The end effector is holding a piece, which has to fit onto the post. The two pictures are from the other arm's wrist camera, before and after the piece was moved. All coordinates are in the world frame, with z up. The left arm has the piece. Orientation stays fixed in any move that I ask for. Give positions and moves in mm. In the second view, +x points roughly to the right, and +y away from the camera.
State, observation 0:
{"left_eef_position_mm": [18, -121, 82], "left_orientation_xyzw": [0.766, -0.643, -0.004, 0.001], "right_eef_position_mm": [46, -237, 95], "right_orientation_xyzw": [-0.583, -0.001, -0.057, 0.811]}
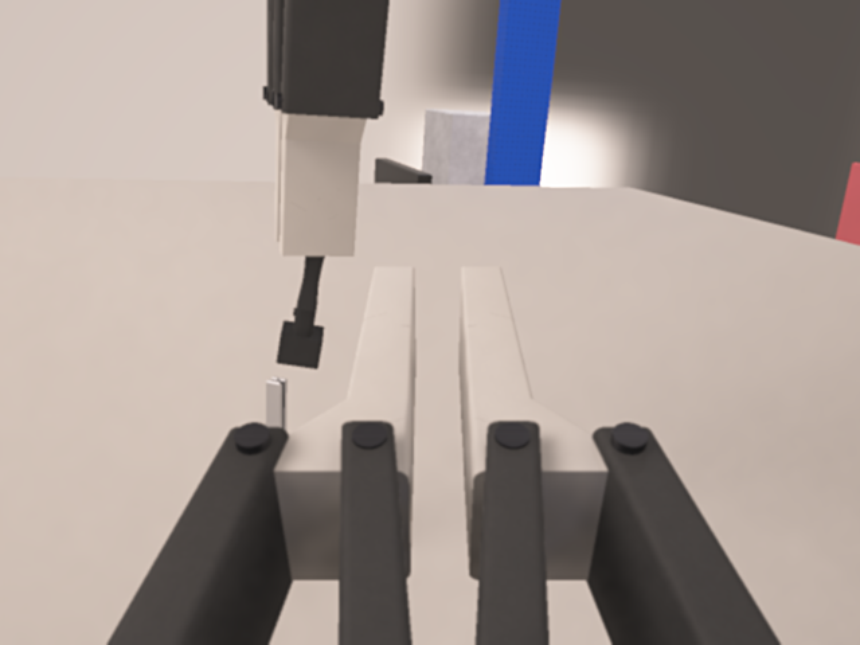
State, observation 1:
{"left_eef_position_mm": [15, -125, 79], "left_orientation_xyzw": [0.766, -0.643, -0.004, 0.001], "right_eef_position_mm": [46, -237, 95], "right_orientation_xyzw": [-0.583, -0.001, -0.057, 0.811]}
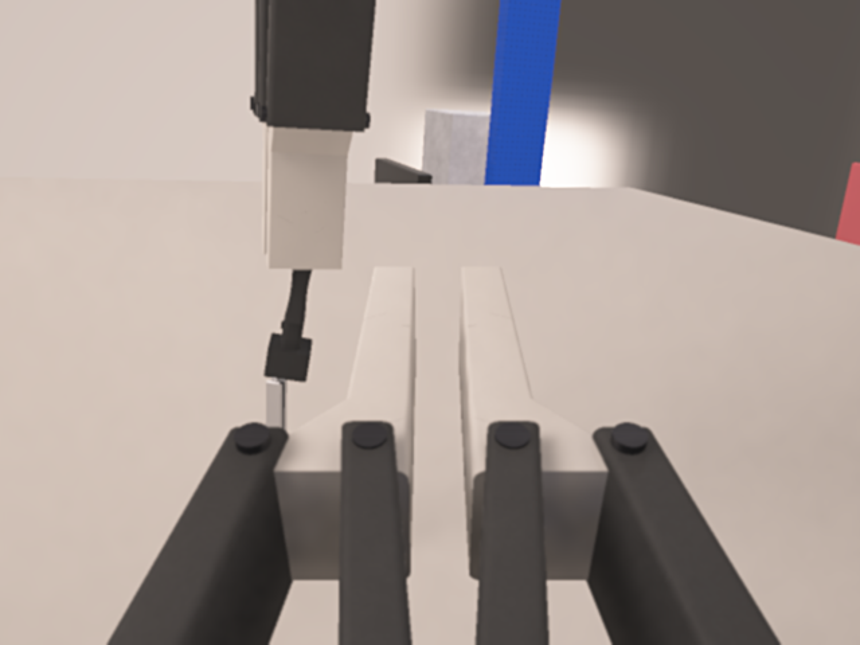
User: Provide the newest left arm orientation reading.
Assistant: [0.766, -0.643, -0.004, 0.001]
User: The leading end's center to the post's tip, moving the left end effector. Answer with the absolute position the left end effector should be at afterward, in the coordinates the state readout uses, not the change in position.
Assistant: [12, -124, 75]
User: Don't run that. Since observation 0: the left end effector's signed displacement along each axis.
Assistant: [-3, -4, -3]
